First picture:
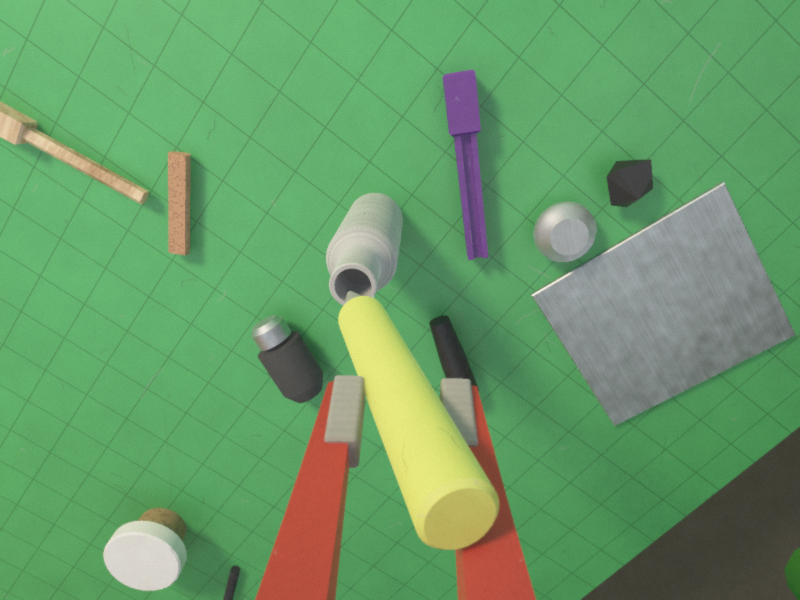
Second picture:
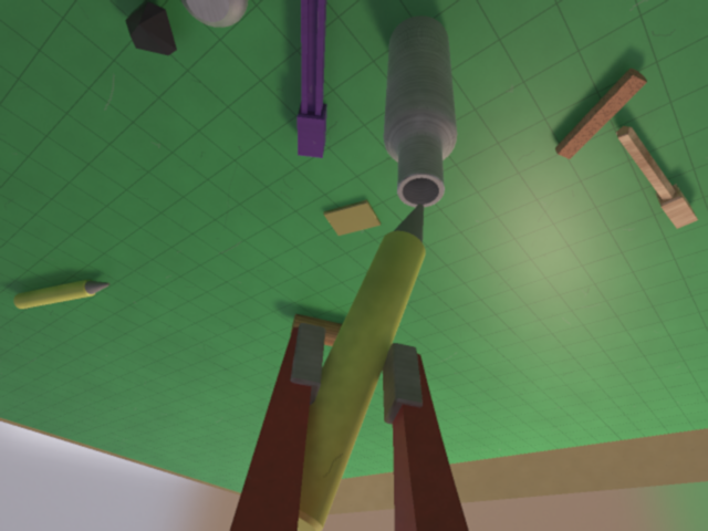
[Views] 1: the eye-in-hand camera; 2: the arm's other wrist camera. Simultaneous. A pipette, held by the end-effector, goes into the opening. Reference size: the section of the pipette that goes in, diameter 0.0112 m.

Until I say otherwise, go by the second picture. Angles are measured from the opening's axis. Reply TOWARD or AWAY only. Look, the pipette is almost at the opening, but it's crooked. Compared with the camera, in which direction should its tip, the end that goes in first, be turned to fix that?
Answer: TOWARD
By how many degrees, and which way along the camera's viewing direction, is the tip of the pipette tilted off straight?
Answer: 6° away from the camera
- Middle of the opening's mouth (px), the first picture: [352, 286]
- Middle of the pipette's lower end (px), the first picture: [350, 294]
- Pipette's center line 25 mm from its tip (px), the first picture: [365, 325]
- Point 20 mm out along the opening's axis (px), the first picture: [344, 309]
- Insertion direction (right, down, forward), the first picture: [0.03, -0.36, 0.93]
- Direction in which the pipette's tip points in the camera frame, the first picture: [-0.25, -0.35, 0.90]
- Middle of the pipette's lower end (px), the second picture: [420, 206]
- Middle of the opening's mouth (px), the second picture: [420, 191]
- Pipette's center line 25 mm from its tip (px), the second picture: [398, 260]
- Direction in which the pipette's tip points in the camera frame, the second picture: [0.35, -0.70, 0.63]
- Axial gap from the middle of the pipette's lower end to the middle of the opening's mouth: 7.1 mm
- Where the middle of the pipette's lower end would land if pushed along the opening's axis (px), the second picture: [420, 191]
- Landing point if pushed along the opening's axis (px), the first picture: [353, 286]
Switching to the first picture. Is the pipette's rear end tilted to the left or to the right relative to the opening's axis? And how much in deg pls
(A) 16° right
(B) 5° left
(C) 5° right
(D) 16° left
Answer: A
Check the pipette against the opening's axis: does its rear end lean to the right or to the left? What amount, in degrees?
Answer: 16° right
